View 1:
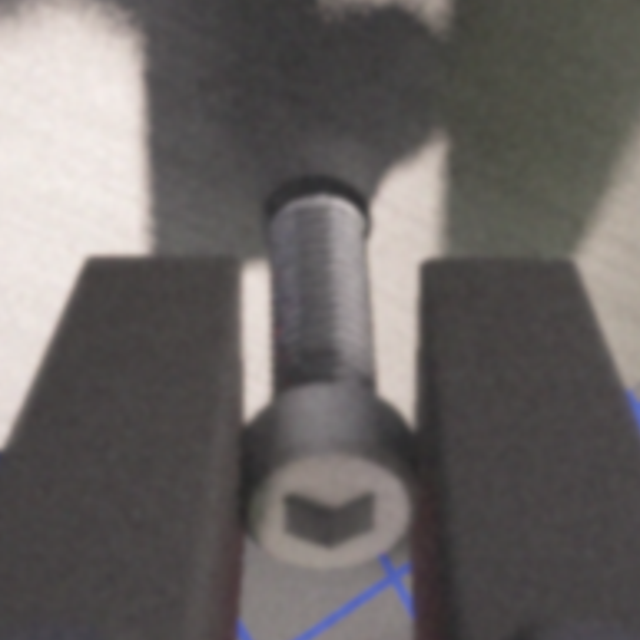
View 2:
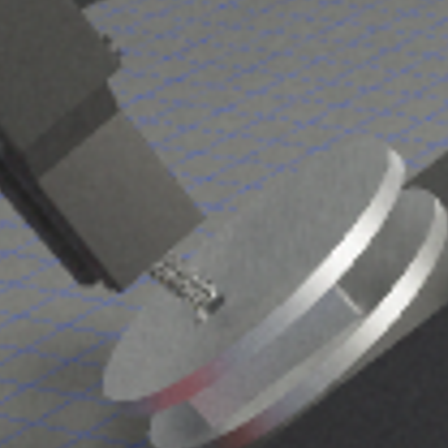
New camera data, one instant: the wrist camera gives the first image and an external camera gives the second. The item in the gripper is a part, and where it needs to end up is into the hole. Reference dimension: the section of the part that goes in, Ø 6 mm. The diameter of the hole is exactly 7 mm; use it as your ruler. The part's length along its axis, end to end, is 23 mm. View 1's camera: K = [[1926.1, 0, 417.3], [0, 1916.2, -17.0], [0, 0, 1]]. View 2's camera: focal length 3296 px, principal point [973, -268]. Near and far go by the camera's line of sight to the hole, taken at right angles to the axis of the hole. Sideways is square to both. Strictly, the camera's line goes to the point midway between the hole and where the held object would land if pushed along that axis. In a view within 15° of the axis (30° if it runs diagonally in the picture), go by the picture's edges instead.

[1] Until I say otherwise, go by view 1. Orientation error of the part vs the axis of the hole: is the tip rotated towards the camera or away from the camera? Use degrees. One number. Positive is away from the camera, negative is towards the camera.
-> -7
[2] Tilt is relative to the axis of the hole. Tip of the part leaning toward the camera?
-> Yes
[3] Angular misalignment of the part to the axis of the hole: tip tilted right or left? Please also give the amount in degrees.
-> left, 2 degrees
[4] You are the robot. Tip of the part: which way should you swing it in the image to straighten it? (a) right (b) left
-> a
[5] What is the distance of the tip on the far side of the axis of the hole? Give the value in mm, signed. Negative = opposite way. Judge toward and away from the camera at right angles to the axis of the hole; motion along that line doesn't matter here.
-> -0.6
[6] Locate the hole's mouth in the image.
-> [316, 224]
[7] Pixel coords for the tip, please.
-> [317, 232]
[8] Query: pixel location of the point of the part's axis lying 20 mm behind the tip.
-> [327, 475]
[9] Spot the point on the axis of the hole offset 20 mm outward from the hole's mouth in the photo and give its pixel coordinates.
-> [315, 423]
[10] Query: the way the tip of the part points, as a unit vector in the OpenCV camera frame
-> [-0.07, -0.52, 0.85]
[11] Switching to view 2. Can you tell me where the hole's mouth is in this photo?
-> [209, 309]
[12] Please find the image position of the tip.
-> [204, 299]
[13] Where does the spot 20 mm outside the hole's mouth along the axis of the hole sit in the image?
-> [135, 229]
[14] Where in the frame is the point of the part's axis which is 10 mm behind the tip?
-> [163, 264]
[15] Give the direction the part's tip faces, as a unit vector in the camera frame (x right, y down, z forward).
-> [0.65, 0.67, 0.36]
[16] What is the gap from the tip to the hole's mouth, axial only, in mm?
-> 2.0 mm
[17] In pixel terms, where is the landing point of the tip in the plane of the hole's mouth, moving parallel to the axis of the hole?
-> [212, 307]
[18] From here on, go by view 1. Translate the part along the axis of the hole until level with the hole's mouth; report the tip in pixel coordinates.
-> [317, 215]
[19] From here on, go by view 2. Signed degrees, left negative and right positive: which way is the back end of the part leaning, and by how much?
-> -7°
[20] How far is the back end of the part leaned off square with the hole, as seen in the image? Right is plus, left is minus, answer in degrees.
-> -7°
